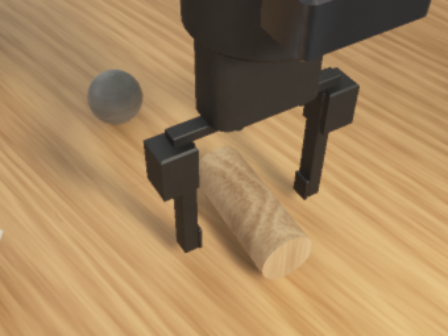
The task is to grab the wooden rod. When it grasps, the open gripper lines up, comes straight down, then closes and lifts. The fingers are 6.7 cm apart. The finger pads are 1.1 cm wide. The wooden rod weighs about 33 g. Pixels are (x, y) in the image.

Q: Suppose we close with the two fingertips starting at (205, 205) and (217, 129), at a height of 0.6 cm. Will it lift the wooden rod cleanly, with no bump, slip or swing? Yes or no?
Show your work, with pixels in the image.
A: Way in: a finger hits the wooden rod at (214, 186).
Answer: No
